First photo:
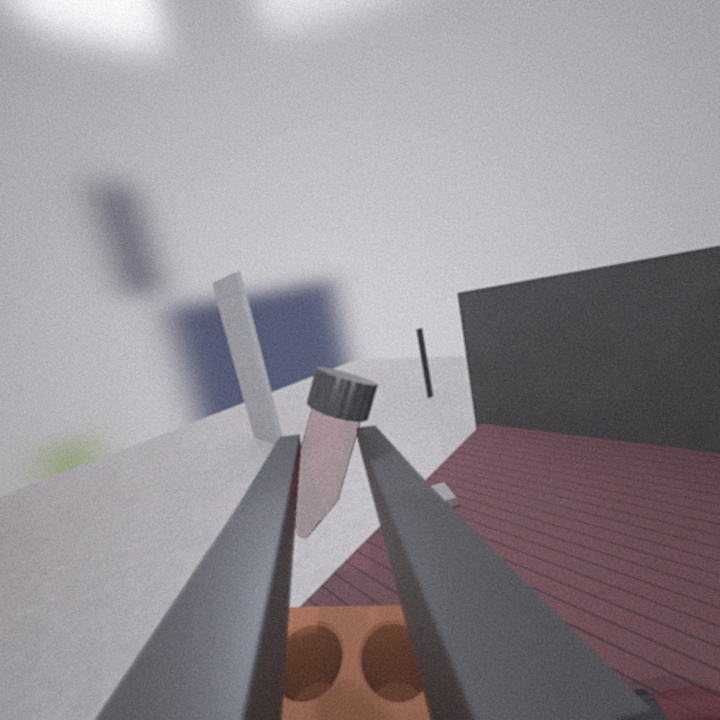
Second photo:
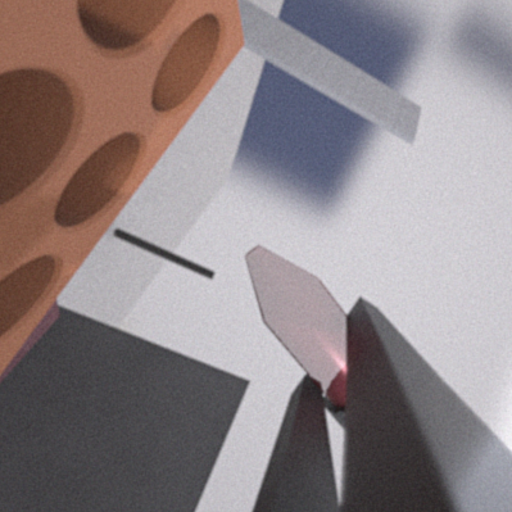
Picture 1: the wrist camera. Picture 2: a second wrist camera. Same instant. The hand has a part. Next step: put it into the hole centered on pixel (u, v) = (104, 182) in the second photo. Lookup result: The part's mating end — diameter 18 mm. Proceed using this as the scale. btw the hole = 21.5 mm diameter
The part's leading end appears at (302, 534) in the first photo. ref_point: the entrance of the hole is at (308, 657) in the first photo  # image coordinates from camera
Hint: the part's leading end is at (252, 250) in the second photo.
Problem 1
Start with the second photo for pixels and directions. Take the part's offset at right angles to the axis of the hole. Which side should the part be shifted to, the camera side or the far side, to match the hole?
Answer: The camera side, 19 mm.

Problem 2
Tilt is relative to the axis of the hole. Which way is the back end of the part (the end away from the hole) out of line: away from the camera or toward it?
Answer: Away from the camera

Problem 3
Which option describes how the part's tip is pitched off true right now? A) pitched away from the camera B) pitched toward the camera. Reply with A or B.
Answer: B

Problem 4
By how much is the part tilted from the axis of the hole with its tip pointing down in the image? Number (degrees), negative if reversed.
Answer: -19

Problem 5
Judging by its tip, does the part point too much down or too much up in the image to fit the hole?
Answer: up
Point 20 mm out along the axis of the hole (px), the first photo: (301, 603)
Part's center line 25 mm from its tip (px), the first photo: (321, 468)
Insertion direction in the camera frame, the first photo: [0.07, 0.98, 0.18]
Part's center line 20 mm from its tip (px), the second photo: (300, 310)
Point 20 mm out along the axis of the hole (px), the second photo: (200, 242)
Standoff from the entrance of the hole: 28 mm
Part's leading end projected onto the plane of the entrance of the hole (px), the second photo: (146, 183)
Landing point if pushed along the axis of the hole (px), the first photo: (310, 600)
